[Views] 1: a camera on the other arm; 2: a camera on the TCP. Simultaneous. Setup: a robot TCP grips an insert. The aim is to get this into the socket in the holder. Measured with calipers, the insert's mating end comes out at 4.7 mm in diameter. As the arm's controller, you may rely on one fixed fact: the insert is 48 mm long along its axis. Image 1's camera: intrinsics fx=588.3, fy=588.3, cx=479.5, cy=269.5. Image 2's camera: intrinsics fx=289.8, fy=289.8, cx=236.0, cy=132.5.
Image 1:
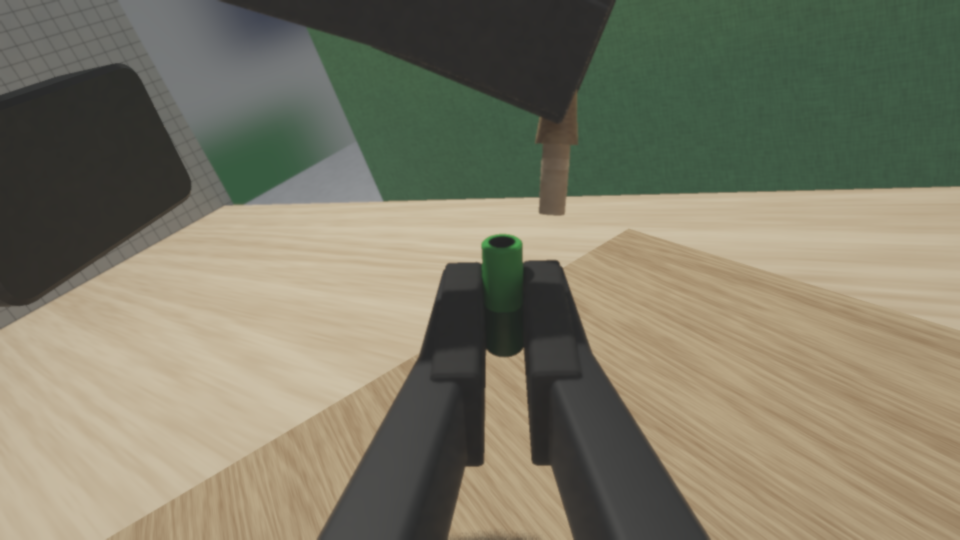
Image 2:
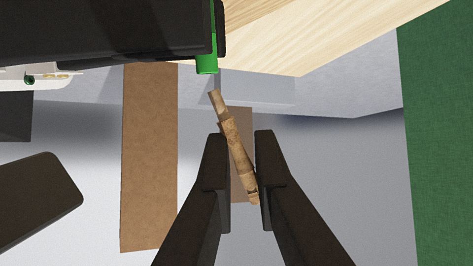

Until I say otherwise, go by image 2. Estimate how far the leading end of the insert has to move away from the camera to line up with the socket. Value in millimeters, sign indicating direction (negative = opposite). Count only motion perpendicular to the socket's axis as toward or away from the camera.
-8.9
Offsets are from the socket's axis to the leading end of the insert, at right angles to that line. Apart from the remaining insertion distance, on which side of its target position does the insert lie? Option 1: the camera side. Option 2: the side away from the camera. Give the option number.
2
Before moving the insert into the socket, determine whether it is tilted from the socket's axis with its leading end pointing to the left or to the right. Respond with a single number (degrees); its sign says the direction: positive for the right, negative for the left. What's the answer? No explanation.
-18
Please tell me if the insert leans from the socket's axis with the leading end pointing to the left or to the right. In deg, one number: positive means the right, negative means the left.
-18
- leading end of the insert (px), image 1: (551, 214)
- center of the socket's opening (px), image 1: (501, 241)
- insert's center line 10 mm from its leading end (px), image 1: (555, 156)
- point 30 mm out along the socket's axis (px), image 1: (497, 73)
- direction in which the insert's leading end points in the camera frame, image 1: [-0.04, 0.98, 0.20]
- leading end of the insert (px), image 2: (212, 90)
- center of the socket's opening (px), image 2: (207, 73)
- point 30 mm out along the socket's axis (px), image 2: (214, 157)
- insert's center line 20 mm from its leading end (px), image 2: (232, 138)
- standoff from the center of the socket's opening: 5.9 mm
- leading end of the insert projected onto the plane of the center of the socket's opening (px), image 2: (211, 74)
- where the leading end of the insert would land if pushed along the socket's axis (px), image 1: (551, 244)
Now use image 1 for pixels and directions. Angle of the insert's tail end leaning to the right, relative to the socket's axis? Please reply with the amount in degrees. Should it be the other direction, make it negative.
4
